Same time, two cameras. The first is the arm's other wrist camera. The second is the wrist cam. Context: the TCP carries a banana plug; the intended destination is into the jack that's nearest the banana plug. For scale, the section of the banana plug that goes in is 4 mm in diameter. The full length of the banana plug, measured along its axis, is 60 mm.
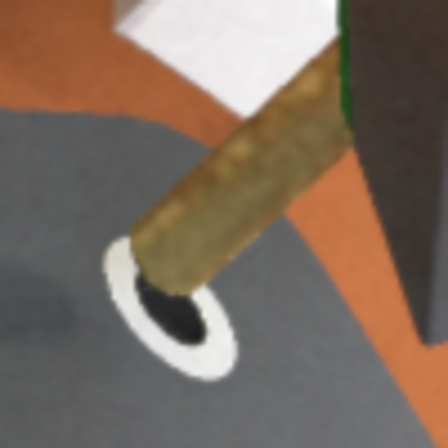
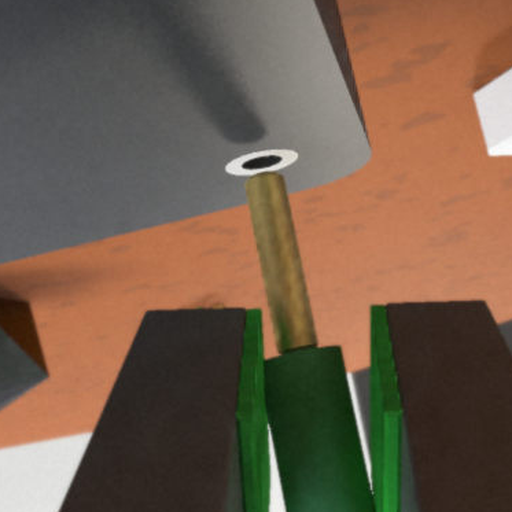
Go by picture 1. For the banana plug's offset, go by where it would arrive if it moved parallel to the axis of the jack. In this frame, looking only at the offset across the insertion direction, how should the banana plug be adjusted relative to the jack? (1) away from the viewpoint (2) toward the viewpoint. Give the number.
1
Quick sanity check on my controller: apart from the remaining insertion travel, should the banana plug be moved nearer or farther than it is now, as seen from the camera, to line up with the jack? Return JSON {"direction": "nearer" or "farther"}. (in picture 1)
{"direction": "farther"}
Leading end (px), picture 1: (155, 266)
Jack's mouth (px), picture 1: (170, 307)
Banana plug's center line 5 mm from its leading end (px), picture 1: (232, 195)
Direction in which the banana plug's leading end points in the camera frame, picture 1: [-0.68, 0.66, 0.32]
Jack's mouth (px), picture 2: (261, 162)
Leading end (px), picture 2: (263, 175)
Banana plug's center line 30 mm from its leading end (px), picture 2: (325, 484)
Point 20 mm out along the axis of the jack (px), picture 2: (300, 352)
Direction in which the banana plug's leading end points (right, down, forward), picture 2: [-0.20, -0.95, 0.23]
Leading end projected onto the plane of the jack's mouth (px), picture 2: (258, 152)
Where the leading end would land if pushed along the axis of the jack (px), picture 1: (117, 301)
